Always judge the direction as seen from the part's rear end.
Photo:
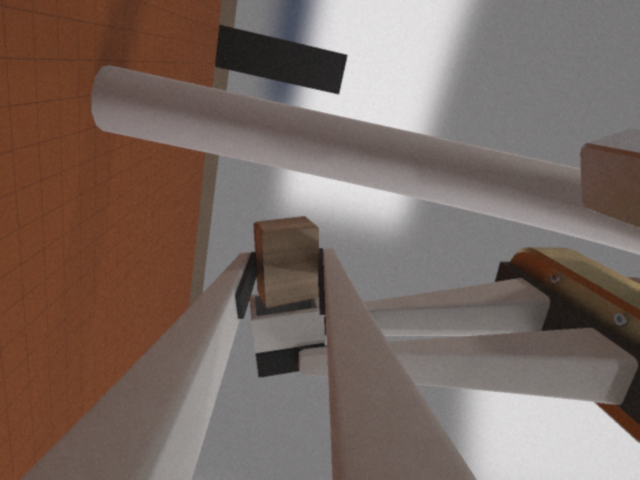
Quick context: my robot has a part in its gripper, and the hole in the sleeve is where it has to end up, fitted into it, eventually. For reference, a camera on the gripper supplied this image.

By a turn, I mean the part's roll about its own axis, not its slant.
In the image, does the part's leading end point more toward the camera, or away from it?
Away
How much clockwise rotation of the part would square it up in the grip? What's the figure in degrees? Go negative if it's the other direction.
20.9
